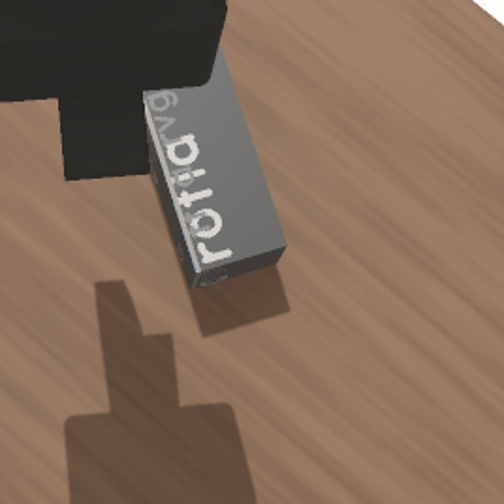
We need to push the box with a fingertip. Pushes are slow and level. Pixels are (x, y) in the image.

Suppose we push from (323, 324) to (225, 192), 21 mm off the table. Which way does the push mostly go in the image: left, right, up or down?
up

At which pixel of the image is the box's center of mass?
(205, 169)

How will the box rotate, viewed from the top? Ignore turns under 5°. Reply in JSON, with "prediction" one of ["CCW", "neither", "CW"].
{"prediction": "neither"}
